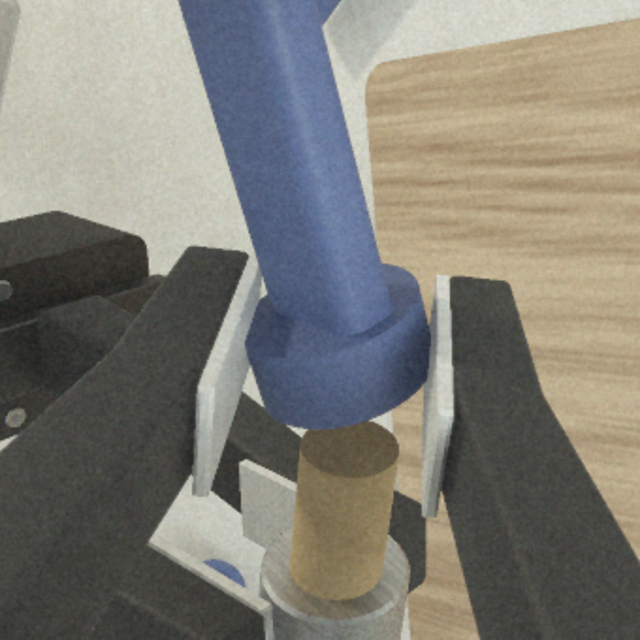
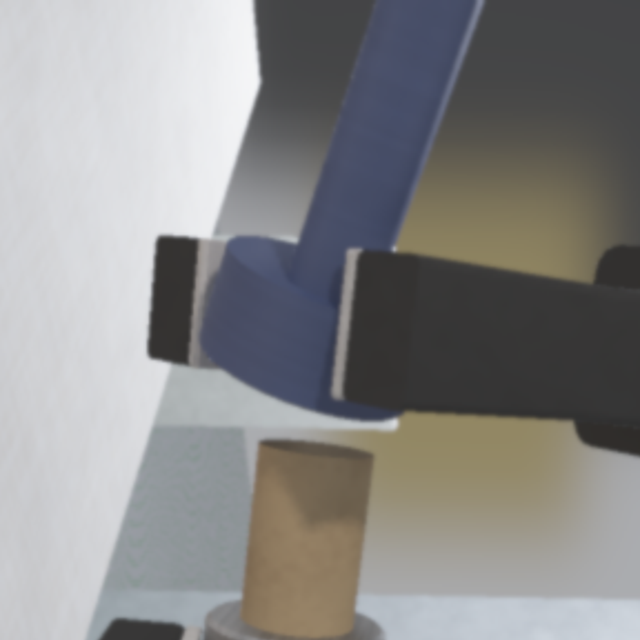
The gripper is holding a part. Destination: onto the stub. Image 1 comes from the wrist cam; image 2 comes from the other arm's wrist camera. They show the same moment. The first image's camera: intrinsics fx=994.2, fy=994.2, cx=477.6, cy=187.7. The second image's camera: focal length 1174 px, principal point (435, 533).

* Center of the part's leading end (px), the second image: (304, 372)
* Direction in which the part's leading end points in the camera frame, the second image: [-0.36, 0.85, 0.38]
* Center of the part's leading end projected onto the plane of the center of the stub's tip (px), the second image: (295, 449)
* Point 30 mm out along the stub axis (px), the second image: (347, 183)
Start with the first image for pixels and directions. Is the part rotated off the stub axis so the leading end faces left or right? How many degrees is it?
Right, 19°
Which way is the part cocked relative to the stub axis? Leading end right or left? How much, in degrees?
Right, 19°
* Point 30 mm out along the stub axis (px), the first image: (372, 250)
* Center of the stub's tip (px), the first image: (350, 446)
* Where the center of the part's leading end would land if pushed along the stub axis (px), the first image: (343, 427)
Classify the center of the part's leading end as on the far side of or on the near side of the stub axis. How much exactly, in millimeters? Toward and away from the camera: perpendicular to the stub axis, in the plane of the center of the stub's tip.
Far side, 4 mm
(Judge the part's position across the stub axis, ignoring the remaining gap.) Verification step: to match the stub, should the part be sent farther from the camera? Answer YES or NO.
NO
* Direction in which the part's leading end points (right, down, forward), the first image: [0.18, 0.90, 0.38]
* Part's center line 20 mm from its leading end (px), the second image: (363, 201)
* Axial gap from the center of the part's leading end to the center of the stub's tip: 9 mm
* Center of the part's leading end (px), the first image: (349, 375)
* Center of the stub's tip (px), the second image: (316, 448)
